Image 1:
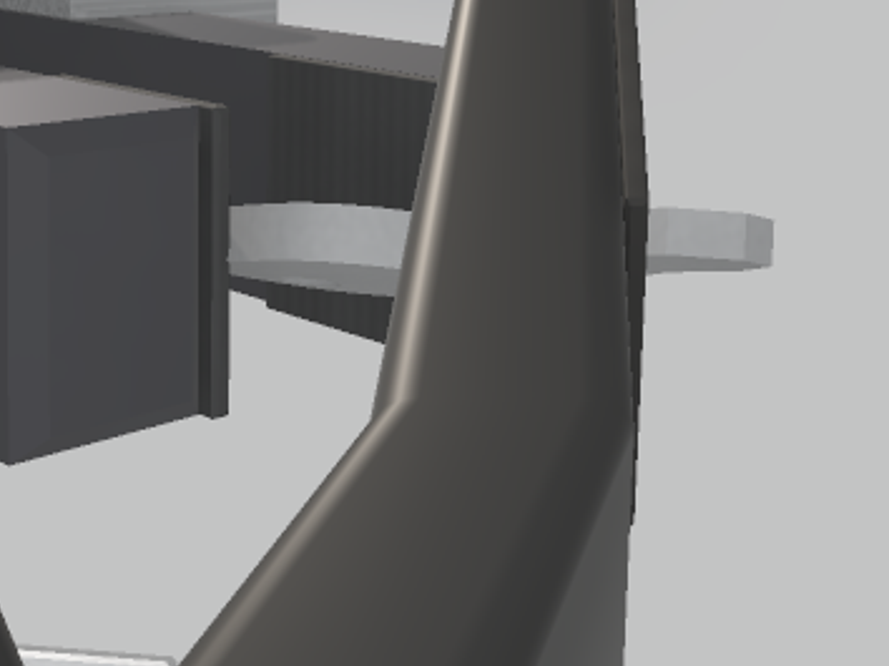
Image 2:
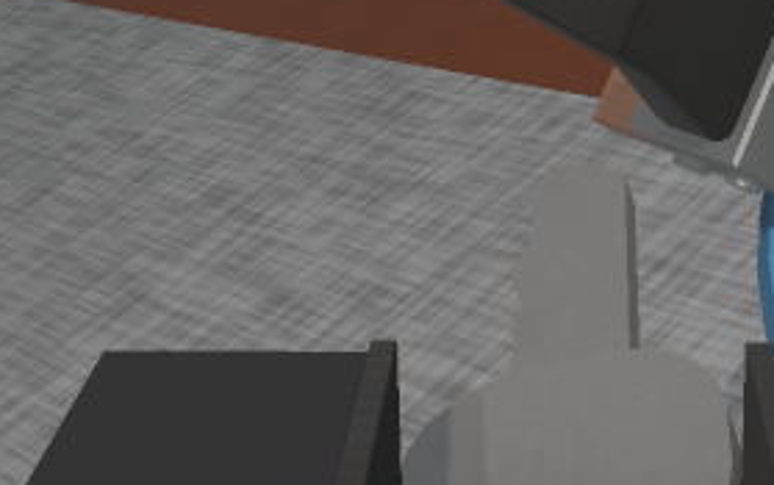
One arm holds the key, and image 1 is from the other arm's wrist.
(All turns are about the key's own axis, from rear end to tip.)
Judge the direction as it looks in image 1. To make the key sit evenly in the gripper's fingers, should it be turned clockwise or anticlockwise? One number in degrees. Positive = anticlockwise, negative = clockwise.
+17
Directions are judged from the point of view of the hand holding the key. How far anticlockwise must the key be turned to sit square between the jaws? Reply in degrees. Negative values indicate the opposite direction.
-17
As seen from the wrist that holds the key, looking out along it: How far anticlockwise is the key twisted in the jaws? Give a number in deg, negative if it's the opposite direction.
+17
